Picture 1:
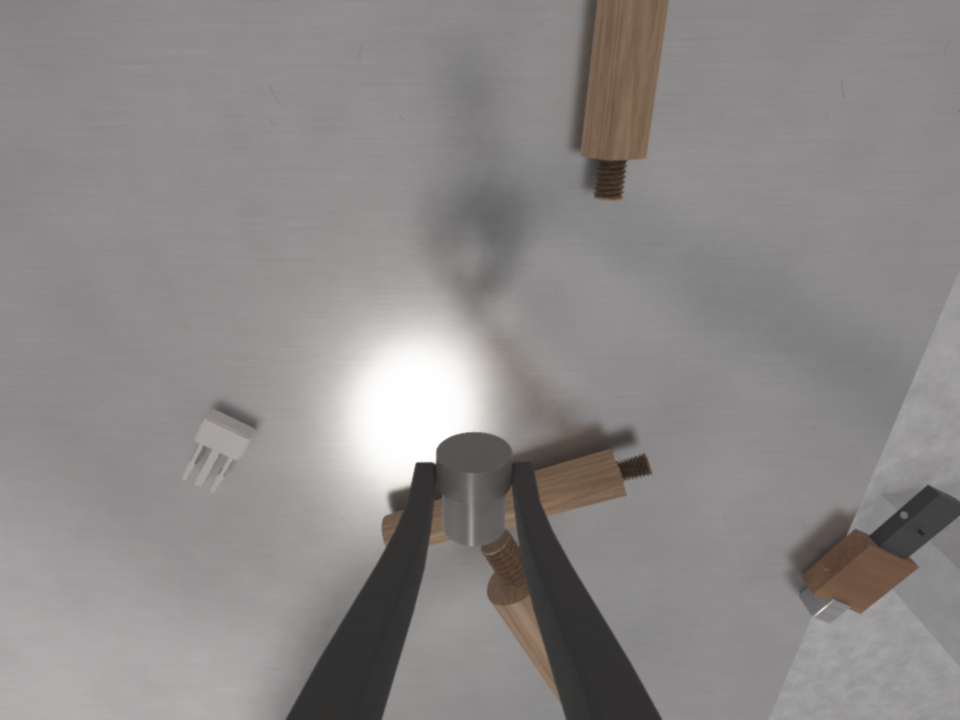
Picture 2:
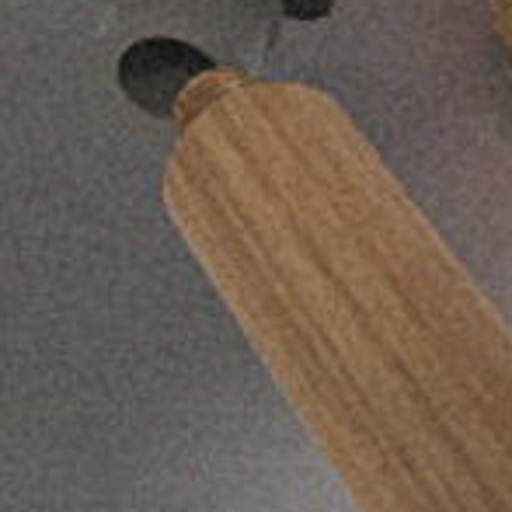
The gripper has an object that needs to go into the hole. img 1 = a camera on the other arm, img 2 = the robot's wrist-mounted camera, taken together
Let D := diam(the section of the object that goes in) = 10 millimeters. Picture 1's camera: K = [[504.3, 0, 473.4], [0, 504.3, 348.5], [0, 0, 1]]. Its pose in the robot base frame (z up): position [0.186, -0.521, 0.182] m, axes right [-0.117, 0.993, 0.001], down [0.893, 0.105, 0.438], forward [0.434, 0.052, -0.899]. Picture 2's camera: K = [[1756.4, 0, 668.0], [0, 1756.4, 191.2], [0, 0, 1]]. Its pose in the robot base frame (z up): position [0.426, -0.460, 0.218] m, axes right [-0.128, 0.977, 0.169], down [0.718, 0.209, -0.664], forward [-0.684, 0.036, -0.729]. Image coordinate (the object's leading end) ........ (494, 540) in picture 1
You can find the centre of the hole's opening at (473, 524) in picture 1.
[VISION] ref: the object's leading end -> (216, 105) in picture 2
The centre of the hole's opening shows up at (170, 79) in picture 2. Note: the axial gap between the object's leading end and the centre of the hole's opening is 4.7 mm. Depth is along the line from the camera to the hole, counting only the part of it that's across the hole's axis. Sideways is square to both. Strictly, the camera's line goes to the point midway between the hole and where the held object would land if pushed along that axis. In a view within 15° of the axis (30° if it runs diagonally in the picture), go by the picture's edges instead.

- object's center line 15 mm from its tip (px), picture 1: (520, 581)
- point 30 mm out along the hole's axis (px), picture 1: (473, 606)
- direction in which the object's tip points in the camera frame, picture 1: [-0.51, -0.84, -0.18]
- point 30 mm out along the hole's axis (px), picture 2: (105, 268)
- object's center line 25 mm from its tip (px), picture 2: (306, 233)
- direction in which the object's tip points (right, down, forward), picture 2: [-0.53, -0.54, 0.66]
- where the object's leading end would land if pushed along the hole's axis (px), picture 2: (224, 78)
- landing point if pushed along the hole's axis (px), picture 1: (495, 527)

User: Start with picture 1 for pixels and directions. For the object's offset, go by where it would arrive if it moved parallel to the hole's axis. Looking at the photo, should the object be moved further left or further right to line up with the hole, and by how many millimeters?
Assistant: Further left, 6 mm

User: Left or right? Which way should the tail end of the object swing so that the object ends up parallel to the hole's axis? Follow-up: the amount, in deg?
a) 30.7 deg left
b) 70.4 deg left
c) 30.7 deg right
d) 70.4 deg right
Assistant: a

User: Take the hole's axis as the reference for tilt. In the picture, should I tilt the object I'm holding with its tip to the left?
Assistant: No

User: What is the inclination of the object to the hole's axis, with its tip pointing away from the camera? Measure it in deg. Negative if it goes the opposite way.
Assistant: +7.0

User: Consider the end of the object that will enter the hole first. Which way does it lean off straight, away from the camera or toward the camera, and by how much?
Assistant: Away from the camera, 7.0°

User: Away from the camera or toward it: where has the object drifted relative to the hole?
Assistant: Toward it
